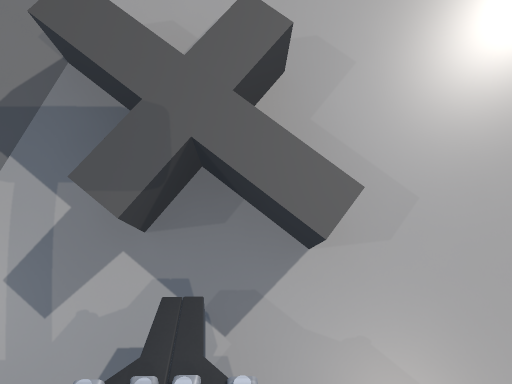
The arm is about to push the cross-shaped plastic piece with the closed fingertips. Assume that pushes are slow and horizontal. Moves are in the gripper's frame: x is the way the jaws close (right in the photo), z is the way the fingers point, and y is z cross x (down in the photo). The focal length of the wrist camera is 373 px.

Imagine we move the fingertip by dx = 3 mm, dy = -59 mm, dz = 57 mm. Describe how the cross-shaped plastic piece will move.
It slides along with almost no turn.
